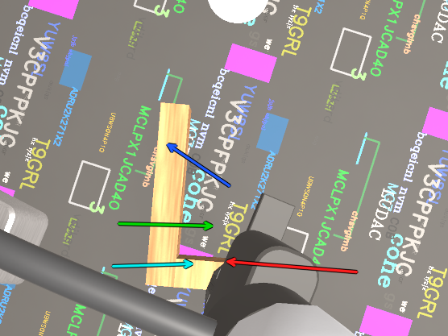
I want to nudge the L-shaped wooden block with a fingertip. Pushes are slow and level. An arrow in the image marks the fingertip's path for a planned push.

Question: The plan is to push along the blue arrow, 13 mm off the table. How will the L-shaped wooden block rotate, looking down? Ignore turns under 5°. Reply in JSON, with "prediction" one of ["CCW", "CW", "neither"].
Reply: {"prediction": "CCW"}
